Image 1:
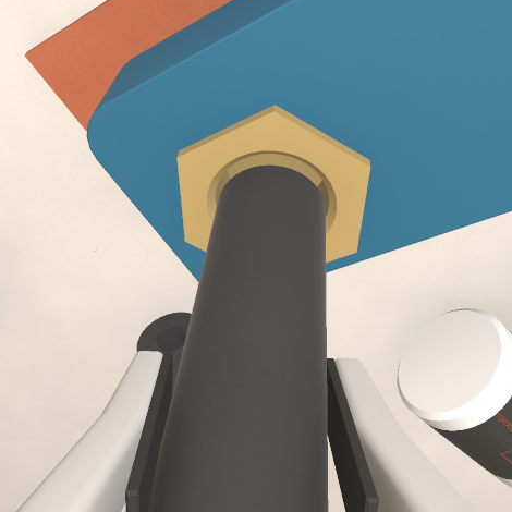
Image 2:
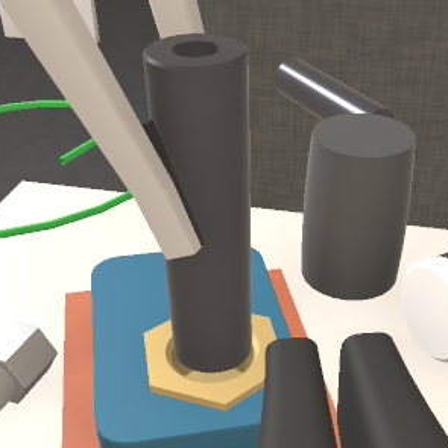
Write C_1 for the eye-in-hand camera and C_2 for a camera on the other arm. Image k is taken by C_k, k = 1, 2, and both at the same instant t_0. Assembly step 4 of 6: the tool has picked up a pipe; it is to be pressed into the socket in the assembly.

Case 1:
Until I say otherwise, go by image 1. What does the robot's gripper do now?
It's lined up and straight, so push it straight in.
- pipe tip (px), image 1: (271, 211)
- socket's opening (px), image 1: (271, 207)
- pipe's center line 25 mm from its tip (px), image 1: (263, 276)
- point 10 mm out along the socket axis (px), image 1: (268, 231)
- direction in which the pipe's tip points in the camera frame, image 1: [0.10, -0.64, 0.76]
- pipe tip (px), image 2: (213, 345)
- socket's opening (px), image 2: (212, 349)
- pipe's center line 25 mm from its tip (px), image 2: (209, 291)
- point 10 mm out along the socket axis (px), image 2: (211, 328)
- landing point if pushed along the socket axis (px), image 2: (213, 349)
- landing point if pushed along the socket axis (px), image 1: (271, 207)
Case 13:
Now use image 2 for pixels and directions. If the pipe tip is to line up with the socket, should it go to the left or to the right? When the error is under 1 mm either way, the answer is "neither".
neither
